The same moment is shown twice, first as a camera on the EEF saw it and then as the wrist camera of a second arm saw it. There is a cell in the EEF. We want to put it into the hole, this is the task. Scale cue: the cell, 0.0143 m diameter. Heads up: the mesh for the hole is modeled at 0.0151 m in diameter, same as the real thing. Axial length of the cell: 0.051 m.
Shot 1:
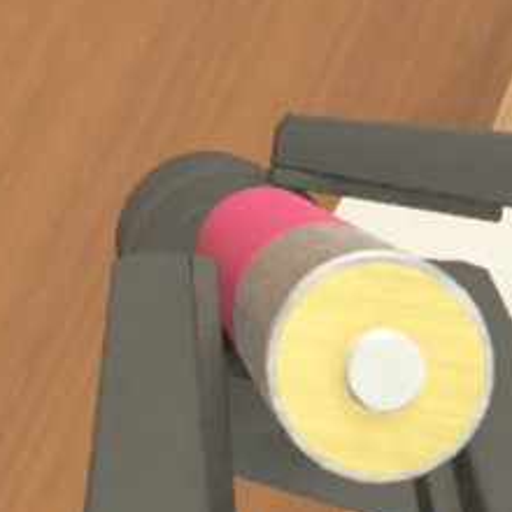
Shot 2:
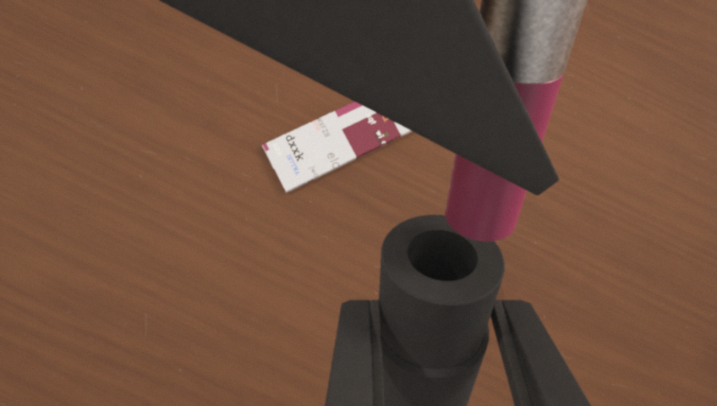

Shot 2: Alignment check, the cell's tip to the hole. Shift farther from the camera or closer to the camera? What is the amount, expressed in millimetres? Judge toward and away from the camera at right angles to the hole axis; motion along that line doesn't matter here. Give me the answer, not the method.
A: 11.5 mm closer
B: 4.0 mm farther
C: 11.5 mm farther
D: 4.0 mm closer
D
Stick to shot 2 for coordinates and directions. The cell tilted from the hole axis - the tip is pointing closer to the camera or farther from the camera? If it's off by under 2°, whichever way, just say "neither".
neither
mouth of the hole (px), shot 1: (259, 311)
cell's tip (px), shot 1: (264, 256)
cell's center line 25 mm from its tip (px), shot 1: (307, 298)
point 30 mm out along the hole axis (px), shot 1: (308, 376)
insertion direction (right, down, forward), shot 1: [-0.01, 0.05, 1.00]
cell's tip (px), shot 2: (479, 218)
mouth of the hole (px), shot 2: (442, 254)
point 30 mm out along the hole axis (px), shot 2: (463, 134)
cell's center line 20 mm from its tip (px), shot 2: (499, 134)
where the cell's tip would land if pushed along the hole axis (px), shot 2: (472, 247)
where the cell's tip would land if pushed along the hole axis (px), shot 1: (252, 245)
